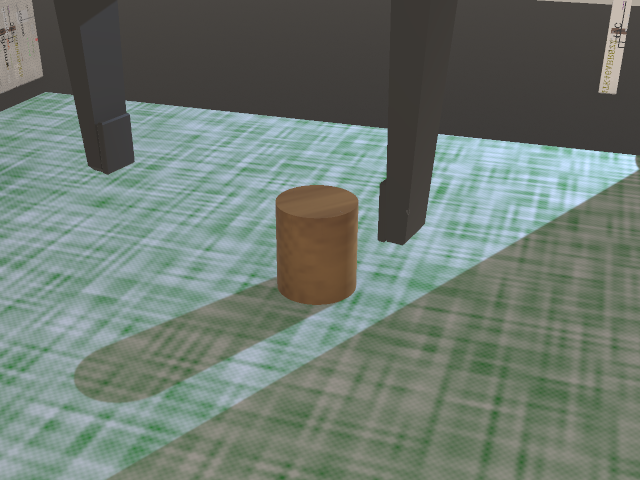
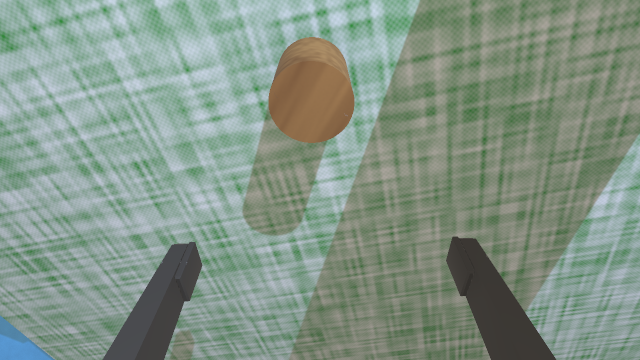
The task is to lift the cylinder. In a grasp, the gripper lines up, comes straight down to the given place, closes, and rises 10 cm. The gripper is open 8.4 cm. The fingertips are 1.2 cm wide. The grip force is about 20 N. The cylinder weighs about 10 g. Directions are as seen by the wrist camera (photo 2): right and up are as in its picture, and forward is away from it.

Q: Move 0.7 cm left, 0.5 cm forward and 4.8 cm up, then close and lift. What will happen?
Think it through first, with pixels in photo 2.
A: Open fingertips: [184, 113] and [422, 107]
Their height above the table: 1.7 cm
Way in: clear.
The fingers overlap it by 1.3 cm from their tips.
Width at the pads: 2.6 cm
Once gripped, the pads press on it about 10° from head-on.
Weight: about 10 g
Center of mass: [312, 87], 0.8 cm horizontally from the middle of where it's gripped
The pads can hold that.
Answer: It's held firmly, and lifts cleanly.

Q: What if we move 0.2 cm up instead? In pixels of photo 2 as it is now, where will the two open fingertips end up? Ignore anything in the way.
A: [199, 246] and [448, 241]

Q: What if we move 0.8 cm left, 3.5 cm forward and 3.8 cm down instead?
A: [208, 323] and [400, 320]
